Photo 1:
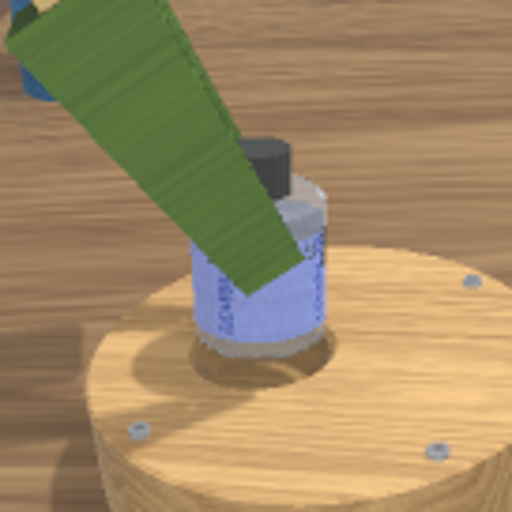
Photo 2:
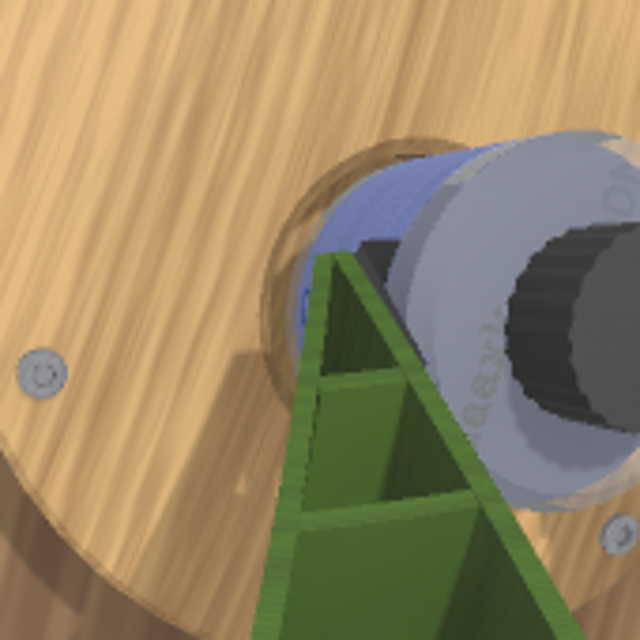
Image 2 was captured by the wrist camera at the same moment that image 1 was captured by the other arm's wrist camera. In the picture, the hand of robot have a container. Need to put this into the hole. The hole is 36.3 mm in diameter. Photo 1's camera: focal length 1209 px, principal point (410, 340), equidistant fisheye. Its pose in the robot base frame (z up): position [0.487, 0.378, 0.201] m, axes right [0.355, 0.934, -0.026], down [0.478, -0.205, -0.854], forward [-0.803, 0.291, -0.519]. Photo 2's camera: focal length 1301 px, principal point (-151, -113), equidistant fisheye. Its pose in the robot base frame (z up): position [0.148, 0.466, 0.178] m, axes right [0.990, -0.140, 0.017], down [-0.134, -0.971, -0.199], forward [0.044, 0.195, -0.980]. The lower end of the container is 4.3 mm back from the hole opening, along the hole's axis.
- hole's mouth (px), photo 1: (262, 348)
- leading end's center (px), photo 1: (260, 332)
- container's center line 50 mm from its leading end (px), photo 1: (256, 155)
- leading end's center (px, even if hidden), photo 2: (420, 308)
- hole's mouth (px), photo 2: (414, 303)
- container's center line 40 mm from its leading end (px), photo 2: (588, 323)
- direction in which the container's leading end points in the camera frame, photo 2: [0.04, 0.26, 0.96]
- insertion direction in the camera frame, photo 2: [-0.02, 0.20, 0.98]
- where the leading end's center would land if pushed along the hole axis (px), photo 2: (405, 304)
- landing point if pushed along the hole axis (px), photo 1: (262, 346)
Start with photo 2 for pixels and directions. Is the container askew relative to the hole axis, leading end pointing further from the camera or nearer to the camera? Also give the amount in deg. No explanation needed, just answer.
further, 4 deg
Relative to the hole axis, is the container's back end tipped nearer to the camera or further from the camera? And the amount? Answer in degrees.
nearer, 4 deg
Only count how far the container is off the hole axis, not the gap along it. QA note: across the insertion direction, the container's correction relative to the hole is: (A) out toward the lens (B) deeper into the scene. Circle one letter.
B
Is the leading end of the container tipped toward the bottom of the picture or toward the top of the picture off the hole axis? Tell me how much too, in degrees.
down, 3 deg
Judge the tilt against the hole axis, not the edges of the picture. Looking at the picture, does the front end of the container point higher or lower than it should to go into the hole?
lower
